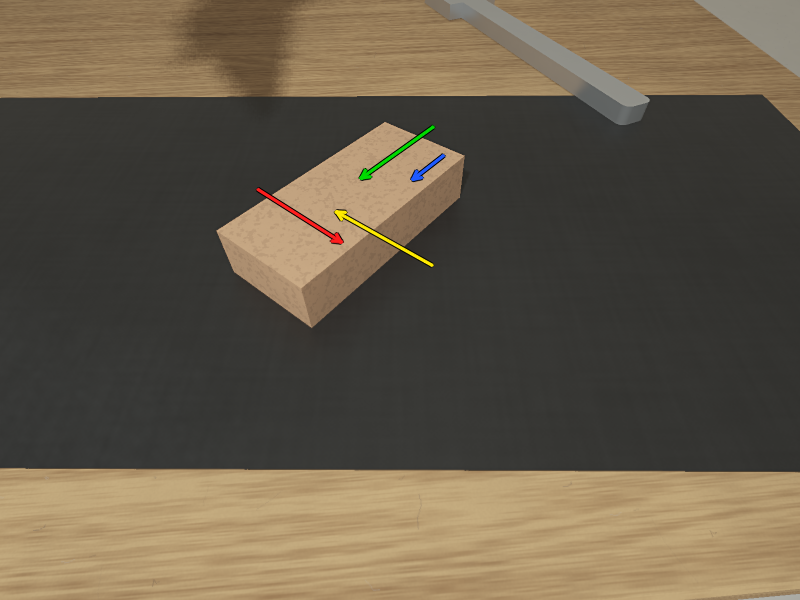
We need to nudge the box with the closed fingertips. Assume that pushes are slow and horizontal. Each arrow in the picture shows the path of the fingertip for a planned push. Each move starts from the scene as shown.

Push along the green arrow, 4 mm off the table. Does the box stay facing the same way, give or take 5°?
No

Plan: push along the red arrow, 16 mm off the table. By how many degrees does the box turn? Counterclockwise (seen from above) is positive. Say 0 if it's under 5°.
32

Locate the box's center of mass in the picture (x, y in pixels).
[352, 211]
